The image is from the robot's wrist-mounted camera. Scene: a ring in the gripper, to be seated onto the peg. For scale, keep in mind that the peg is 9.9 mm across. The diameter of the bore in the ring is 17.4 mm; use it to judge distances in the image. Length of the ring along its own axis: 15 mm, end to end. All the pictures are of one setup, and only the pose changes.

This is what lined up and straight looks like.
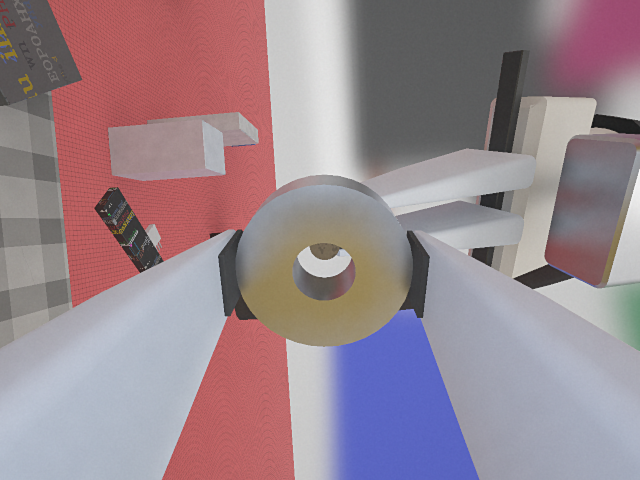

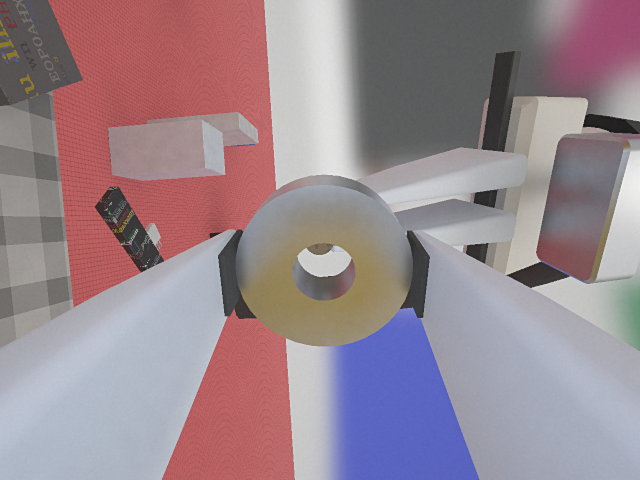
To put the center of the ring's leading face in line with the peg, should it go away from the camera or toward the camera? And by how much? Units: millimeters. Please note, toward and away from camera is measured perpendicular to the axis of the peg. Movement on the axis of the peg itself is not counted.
0.0 mm

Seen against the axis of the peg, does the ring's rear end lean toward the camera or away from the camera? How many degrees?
0 degrees

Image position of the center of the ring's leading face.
(324, 252)

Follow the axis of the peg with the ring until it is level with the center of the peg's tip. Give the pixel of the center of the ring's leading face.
(324, 242)
